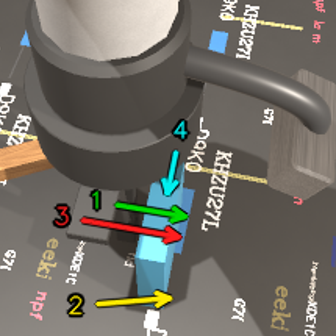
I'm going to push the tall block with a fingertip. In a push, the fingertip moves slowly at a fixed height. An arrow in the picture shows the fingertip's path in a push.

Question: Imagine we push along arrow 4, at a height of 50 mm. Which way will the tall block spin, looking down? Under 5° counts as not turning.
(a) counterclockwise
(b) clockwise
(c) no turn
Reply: c
